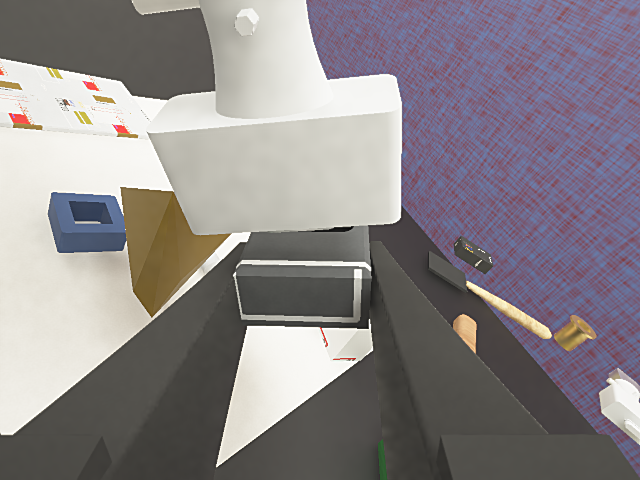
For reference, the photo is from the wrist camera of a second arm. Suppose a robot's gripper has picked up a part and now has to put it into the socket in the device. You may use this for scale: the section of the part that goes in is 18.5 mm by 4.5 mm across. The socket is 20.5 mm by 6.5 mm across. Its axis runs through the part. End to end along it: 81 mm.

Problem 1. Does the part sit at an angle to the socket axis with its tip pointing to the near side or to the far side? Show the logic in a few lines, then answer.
If it were straight, the part would be seen about 60° from end-on
It's seen about 51° from end-on
Its tail end leans 60 - 51 = 9° to the near side, so its tip points to the far side
=> far side

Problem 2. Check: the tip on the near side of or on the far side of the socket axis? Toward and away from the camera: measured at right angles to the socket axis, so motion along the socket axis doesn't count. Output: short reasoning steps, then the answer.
Tip at (300, 225), socket at (315, 224)
Gap along the axis ≈ 7.4 mm
Pushed straight in, it lands at (301, 251)
Its miss has a component of 25.3 px to the near side
Scale that way ≈ 2.02 px/mm
Offset = 25.3 / 2.02 = 12.5 mm
=> near side

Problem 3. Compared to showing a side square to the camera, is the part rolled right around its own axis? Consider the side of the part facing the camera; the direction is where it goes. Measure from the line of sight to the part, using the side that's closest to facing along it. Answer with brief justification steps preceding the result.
Across its tip, its midline runs from (265, 227) to (336, 223)
Square to the camera, that would run from (264, 232) to (335, 217)
So it's rolled about 13° left
=> no

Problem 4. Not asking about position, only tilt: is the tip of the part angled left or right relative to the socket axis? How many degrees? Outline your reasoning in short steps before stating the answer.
Tip at (300, 225)
30 mm back along its center line: (274, 104)
If it were straight, that would be at (292, 95)
The difference has a component of 17.0 px left
At about 5.16 px/mm, that's 17.0 / 5.16 = 3.3 mm
Its tail end leans asin(3.3 / 30) = 6° that way, so its tip points right
=> right, 6 deg

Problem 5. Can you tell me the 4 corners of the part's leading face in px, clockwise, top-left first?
(266, 221), (336, 217), (335, 228), (263, 233)

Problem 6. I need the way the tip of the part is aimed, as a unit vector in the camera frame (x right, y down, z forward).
[0.12, 0.73, 0.67]

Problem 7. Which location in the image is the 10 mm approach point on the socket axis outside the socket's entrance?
(314, 192)
